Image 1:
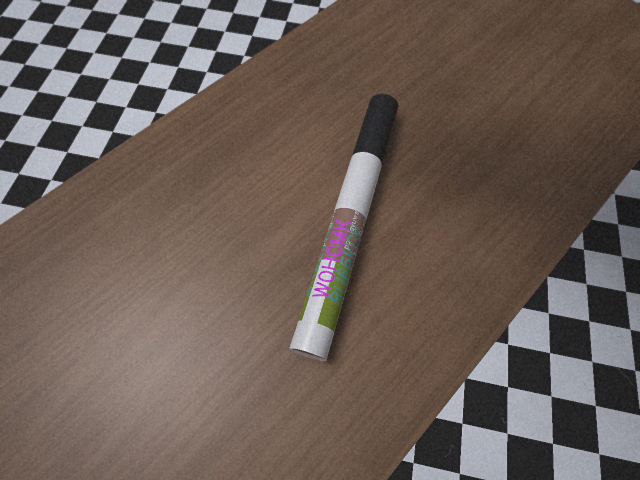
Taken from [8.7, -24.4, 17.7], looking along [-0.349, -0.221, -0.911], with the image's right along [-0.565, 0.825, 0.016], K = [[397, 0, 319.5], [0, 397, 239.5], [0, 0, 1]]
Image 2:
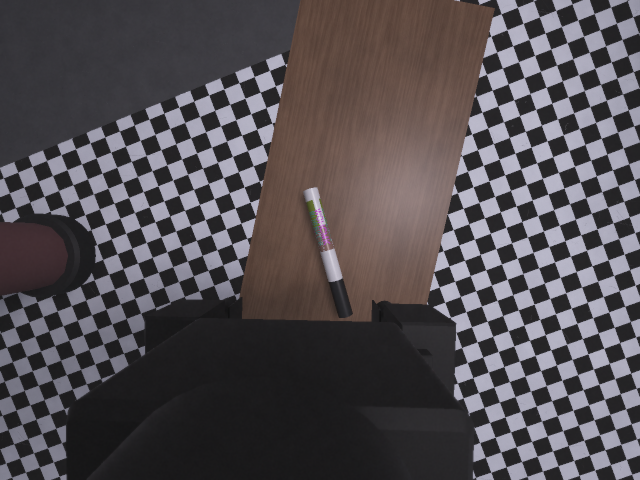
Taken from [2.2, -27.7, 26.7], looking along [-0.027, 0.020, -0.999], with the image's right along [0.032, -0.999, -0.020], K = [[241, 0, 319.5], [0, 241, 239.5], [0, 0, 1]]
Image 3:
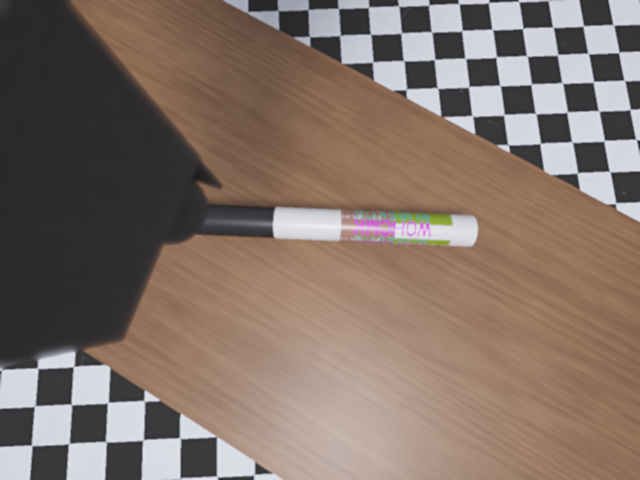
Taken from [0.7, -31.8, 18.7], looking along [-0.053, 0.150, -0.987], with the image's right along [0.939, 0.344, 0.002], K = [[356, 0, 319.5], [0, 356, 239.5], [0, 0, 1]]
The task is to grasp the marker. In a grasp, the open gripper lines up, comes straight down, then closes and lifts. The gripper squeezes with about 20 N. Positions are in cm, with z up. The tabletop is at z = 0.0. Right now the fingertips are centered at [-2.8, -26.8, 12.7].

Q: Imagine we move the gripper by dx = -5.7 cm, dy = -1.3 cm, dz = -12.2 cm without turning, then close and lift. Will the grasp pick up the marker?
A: No

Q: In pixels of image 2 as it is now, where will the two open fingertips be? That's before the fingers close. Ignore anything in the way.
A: [290, 330] and [359, 332]

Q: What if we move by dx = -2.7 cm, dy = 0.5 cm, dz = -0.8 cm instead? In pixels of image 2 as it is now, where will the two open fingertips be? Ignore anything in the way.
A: [237, 355] and [359, 358]

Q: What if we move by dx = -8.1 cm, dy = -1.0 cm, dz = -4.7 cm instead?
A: [272, 397] and [369, 400]
